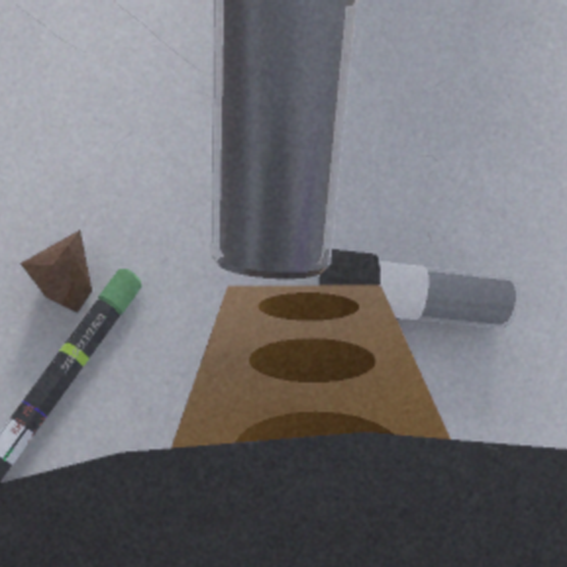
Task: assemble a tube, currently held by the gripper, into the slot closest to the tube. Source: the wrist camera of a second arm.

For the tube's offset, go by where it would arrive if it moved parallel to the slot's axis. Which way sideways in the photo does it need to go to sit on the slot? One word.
right
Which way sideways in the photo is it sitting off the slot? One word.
left
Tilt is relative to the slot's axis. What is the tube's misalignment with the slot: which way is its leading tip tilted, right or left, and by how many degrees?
Left, 4 degrees
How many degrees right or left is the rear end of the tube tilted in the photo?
4° right.
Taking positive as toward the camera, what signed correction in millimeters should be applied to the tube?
+1.9 mm
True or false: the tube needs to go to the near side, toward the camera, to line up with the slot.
True
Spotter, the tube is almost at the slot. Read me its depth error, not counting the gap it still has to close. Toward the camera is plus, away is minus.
-1.9 mm
